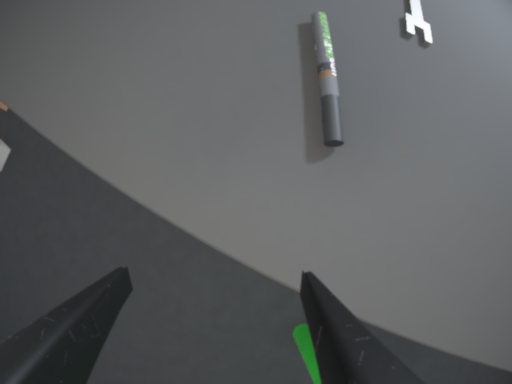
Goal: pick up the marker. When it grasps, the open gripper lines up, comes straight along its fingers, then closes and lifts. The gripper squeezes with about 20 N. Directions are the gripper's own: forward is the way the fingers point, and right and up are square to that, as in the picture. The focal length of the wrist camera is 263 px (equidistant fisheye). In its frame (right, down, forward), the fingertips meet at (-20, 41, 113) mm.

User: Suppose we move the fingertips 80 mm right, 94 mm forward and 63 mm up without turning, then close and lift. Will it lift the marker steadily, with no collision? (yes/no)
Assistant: no

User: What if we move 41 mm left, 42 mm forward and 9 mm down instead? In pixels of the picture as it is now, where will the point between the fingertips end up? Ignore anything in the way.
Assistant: (158, 253)
